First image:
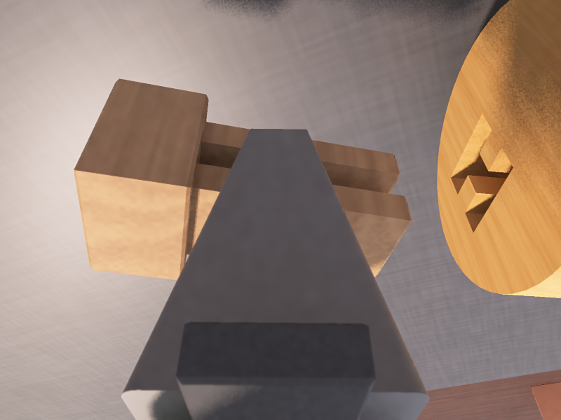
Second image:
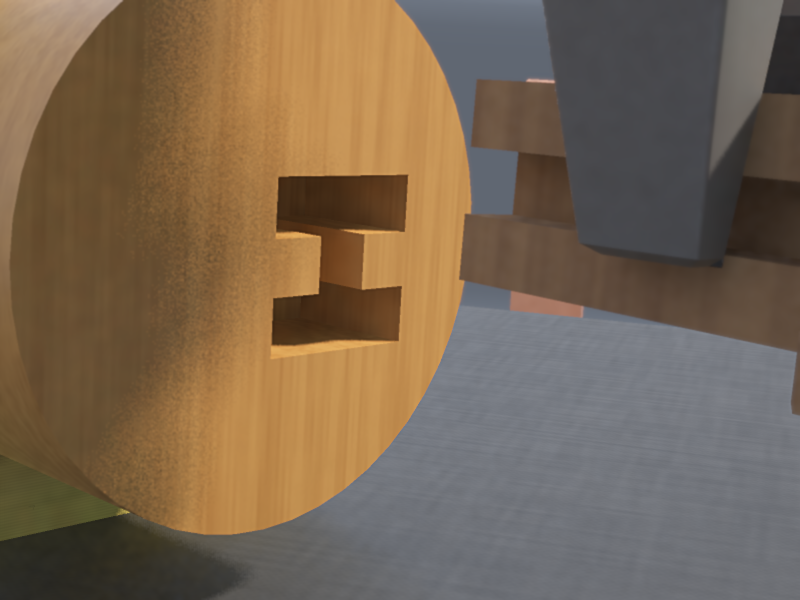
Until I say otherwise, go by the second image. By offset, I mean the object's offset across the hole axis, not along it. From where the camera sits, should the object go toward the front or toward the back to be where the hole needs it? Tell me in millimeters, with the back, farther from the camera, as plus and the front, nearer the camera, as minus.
-6.1 mm
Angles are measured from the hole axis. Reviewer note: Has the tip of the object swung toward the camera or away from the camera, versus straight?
The tip has swung 6° away from the camera.
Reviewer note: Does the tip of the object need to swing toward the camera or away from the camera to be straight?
The tip needs to swing 6° toward the camera.
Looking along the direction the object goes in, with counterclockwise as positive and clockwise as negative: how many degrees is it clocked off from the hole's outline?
-2°
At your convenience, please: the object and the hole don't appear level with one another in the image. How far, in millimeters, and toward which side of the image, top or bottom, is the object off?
Toward the top, 17.8 mm
